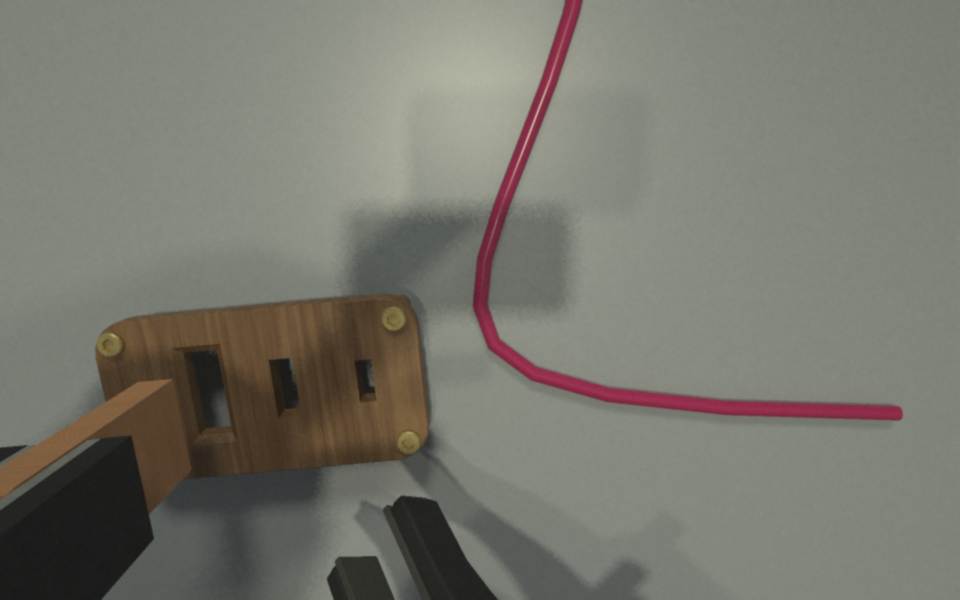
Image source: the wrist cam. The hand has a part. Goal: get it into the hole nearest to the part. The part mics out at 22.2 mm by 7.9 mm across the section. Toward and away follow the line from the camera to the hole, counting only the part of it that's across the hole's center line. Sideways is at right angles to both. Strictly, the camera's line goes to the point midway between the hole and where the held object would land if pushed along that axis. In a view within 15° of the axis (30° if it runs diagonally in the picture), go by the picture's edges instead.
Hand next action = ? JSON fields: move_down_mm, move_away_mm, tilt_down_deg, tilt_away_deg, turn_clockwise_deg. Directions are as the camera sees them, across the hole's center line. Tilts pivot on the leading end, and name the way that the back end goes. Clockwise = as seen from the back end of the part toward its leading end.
{"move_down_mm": 0.3, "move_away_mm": -0.1, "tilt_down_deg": 0, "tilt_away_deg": 0, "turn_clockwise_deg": 0}
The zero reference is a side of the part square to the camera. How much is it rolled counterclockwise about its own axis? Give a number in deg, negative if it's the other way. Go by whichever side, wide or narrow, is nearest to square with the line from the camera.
-34
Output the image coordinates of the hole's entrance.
(204, 395)
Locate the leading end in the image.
(166, 425)
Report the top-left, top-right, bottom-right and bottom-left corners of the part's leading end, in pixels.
(143, 383), (172, 381), (189, 466), (161, 468)
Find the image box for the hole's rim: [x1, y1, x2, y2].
[179, 351, 229, 438]
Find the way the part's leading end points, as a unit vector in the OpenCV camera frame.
[-0.02, -0.20, 0.98]
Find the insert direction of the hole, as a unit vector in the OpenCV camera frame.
[-0.02, -0.20, 0.98]
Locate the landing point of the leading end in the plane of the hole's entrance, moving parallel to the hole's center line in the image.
(203, 395)
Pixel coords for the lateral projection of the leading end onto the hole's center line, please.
(167, 426)
